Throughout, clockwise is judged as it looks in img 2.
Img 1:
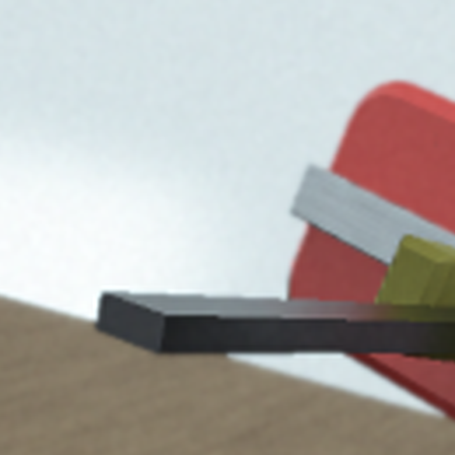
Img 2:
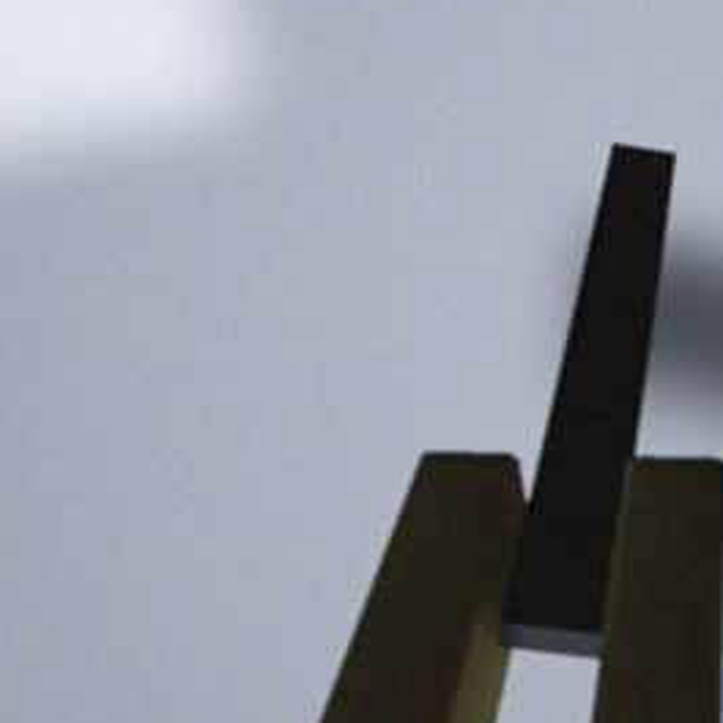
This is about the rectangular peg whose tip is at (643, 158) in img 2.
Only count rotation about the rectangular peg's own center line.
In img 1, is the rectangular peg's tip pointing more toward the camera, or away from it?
toward

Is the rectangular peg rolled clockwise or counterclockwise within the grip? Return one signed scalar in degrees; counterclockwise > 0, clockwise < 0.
-9

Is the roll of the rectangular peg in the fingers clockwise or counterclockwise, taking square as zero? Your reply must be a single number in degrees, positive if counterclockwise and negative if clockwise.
-9
